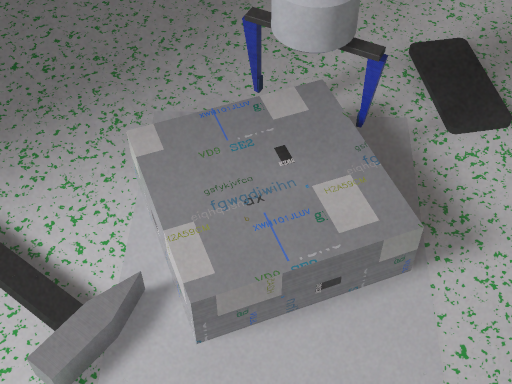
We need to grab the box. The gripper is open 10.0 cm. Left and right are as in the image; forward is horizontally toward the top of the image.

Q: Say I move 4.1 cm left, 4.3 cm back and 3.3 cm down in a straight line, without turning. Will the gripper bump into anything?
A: Yes.
